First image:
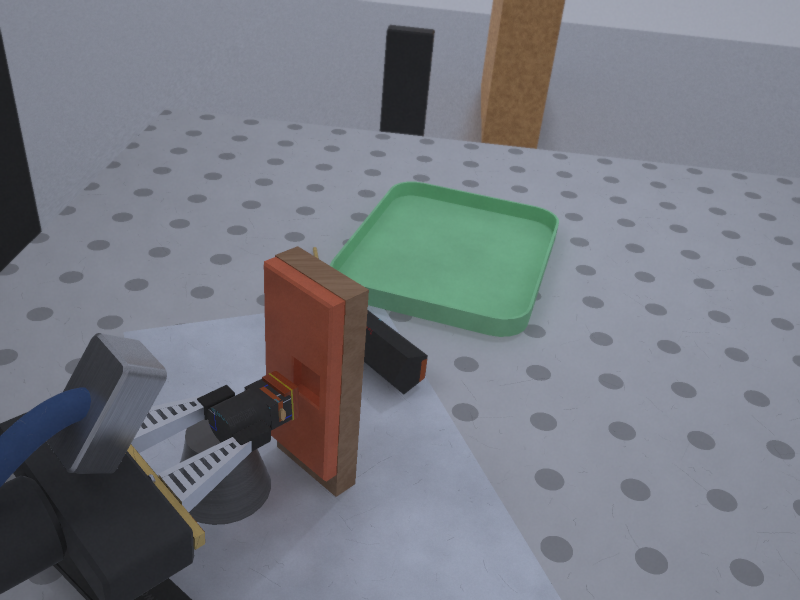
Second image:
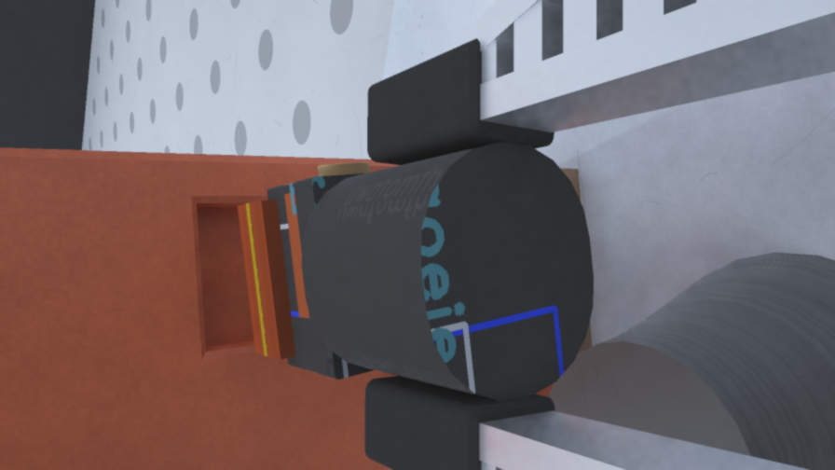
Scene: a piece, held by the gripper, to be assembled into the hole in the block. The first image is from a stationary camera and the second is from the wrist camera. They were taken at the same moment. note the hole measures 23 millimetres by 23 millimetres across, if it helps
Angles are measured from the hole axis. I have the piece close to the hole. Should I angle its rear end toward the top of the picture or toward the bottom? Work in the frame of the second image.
Top
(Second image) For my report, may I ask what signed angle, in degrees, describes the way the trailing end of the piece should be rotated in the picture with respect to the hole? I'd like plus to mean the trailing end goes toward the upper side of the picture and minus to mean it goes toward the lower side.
+2°
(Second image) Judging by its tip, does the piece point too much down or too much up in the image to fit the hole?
up
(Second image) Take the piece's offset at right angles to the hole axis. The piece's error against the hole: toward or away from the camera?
Away
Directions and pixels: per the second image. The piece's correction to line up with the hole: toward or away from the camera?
Toward
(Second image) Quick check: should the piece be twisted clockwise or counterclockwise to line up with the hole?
clockwise
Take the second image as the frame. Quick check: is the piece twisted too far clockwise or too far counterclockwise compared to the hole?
counterclockwise
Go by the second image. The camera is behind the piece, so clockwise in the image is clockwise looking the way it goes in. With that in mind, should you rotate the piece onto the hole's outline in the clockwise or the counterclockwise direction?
Rotate it in the clockwise direction.
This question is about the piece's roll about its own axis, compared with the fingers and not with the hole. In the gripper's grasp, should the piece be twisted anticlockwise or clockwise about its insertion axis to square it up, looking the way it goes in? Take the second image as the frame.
Clockwise
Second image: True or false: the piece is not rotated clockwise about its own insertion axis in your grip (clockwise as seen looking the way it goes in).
True
